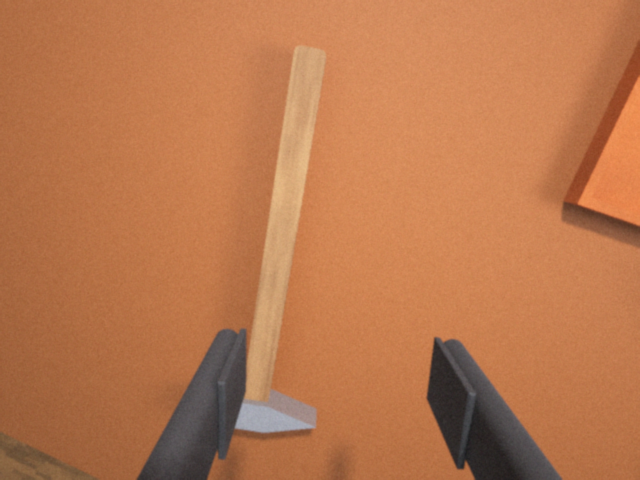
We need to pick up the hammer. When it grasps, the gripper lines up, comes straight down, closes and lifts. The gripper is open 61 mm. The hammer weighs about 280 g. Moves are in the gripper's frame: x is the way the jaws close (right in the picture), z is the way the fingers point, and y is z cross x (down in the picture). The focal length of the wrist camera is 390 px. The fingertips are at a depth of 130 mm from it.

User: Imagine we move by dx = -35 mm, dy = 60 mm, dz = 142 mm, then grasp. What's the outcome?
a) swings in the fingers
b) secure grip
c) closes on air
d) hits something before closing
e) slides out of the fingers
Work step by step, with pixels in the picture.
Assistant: Open fingertips: [232, 329] and [317, 333]
Their height above the table: 7 mm
Way in: clear.
The fingers overlap it by 9 mm from their tips.
Width at the pads: 23 mm
Once gripped, the pads press on it head-on.
Weight: about 280 g
Center of mass: [254, 382], 41 mm horizontally from the middle of where it's gripped
The pads can hold that.
Answer: b

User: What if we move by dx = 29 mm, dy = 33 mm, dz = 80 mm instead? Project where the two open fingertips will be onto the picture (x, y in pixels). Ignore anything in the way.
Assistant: [325, 340] and [435, 345]

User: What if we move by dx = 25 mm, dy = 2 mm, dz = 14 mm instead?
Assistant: [321, 347] and [485, 354]

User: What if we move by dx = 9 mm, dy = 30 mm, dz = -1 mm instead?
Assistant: [271, 439] and [446, 446]

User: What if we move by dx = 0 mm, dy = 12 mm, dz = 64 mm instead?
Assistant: [269, 315] and [391, 320]
